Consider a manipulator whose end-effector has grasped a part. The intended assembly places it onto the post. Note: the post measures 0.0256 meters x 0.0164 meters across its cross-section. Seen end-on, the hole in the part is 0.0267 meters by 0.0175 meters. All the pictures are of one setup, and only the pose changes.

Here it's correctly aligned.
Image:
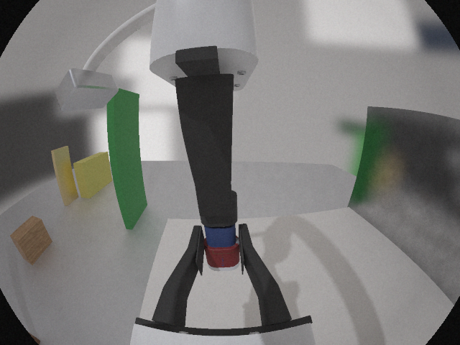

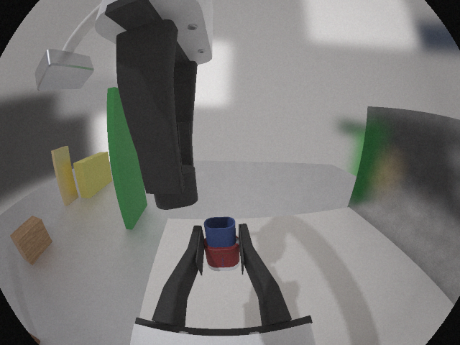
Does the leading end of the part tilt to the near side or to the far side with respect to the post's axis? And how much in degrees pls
Far side, 1°
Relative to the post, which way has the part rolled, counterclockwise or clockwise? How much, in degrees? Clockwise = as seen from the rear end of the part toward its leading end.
Counterclockwise, 22°
